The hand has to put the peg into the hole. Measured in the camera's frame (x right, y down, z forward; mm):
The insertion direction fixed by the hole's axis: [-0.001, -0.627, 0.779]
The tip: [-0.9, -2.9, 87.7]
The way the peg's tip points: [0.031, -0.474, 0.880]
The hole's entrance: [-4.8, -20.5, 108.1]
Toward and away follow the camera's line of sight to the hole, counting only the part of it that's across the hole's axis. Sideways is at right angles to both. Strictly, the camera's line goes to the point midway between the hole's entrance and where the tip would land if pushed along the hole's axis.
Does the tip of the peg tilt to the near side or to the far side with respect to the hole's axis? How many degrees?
far side, 10°
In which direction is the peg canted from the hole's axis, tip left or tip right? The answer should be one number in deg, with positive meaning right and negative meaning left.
2
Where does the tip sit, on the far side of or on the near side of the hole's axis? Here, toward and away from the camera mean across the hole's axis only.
far side
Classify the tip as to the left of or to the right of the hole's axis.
right
